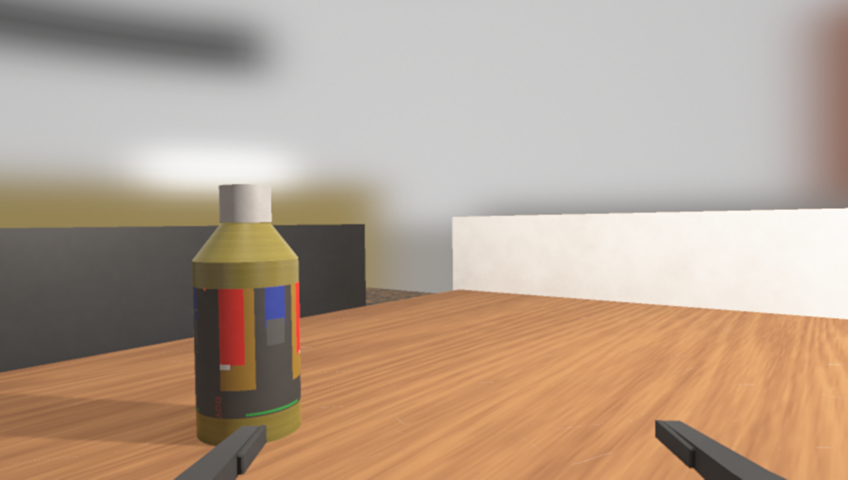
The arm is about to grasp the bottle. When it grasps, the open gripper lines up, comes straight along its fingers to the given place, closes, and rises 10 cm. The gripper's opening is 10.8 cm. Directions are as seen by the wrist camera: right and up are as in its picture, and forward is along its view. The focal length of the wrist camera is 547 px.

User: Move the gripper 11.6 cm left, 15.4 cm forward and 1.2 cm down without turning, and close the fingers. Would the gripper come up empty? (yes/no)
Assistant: no

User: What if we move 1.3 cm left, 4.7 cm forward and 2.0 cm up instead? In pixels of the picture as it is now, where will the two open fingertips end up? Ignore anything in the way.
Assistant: (267, 333) and (563, 329)

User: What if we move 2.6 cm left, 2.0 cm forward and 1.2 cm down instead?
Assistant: (202, 447) and (544, 443)
